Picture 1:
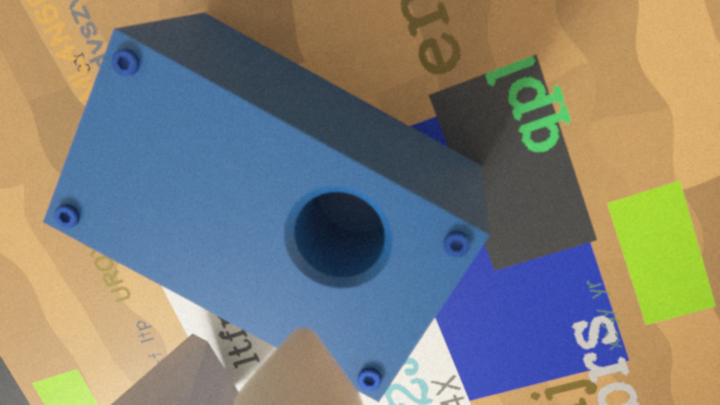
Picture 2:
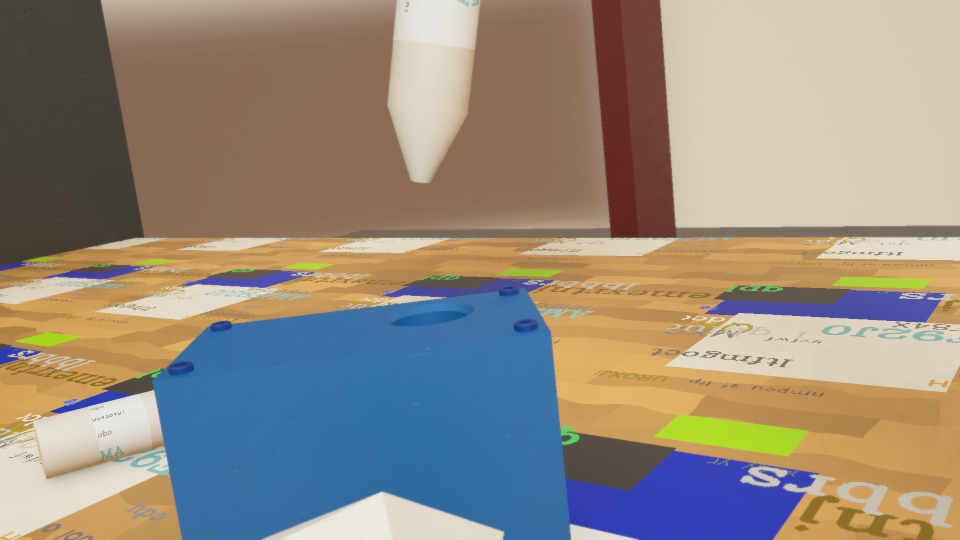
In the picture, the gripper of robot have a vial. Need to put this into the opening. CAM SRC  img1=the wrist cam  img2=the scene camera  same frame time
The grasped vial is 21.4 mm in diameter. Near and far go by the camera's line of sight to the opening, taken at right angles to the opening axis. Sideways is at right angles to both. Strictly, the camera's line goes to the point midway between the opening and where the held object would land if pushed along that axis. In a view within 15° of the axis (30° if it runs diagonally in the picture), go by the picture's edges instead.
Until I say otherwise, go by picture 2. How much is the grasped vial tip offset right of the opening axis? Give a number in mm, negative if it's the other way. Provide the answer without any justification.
+2
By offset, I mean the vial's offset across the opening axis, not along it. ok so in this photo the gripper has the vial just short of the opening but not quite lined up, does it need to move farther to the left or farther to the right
farther to the left
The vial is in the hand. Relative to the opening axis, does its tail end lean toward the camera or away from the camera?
toward
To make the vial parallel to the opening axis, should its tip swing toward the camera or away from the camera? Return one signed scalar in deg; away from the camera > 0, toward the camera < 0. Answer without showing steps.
-3
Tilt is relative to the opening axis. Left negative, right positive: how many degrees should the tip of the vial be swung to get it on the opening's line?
13°
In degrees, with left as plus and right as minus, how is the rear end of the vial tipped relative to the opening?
-13°
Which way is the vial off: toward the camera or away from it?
Toward the camera, 4 mm.
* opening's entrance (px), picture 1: [337, 238]
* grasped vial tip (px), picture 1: [303, 339]
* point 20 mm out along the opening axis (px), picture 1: [321, 274]
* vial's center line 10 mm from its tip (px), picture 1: [301, 375]
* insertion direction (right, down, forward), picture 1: [0.14, -0.33, 0.93]
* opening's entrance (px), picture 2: [428, 314]
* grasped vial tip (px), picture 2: [420, 181]
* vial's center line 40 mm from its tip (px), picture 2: [435, 29]
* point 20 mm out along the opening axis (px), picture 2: [419, 244]
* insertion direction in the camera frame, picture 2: [0.11, 0.98, 0.18]
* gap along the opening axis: 38 mm
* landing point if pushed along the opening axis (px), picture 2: [436, 316]
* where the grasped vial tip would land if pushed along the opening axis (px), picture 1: [338, 257]
